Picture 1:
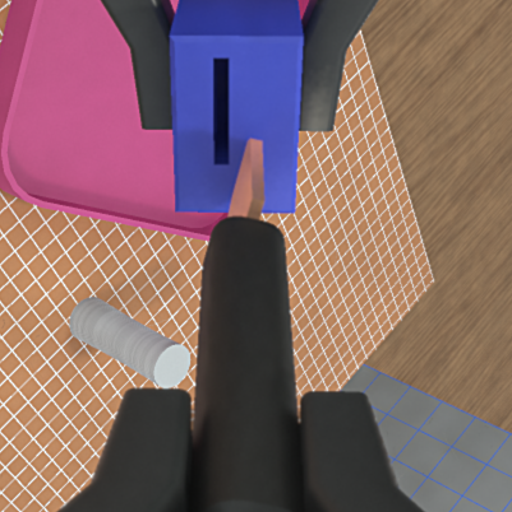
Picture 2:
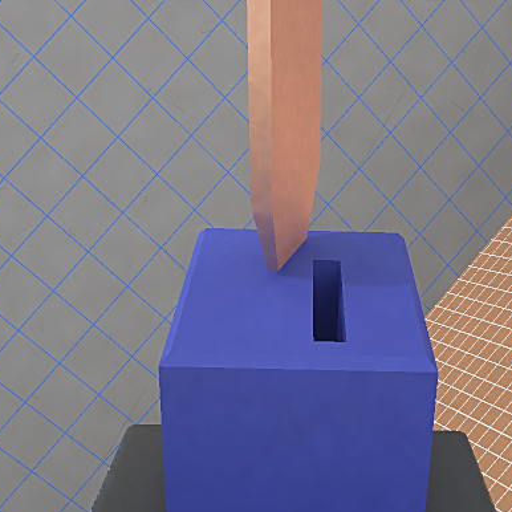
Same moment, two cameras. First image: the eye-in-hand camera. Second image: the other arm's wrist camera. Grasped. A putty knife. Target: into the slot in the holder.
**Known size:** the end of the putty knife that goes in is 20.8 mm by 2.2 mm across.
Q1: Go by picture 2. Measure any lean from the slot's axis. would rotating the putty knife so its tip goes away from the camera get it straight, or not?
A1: yes
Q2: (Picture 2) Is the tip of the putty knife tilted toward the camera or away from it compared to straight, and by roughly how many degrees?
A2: Toward the camera, 3°
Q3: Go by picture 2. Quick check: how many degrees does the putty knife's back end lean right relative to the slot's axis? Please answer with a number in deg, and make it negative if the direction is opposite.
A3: -1
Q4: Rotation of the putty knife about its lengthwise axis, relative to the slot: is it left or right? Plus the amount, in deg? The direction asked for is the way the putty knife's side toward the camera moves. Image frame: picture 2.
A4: left, 14 deg
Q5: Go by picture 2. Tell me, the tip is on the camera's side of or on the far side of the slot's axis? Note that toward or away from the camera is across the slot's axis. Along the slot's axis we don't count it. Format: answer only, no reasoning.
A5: far side
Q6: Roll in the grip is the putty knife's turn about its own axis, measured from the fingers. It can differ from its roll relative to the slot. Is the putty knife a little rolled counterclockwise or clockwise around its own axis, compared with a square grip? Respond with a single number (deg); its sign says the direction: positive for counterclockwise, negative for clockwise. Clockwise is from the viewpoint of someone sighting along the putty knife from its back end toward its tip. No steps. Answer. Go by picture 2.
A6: -14
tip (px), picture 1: x=242, y=169
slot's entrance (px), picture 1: x=221, y=113
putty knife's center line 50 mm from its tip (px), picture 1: x=243, y=309
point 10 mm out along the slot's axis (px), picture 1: x=219, y=132
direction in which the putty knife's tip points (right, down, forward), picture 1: [0.01, -0.60, 0.80]
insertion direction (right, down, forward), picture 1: [0.03, -0.56, 0.83]
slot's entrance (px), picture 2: x=328, y=297
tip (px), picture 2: x=288, y=253
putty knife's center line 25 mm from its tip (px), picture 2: x=288, y=15
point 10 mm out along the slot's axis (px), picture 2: x=331, y=201
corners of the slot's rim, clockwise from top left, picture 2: x=312, y=259, x=340, y=260, x=346, y=342, x=313, y=341
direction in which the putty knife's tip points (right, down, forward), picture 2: [-0.01, 0.90, 0.43]
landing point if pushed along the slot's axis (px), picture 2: x=288, y=256
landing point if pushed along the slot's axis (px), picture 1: x=242, y=168
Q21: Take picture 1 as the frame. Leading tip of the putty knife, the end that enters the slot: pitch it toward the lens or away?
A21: Away
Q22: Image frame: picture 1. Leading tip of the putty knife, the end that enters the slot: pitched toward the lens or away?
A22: Toward the lens
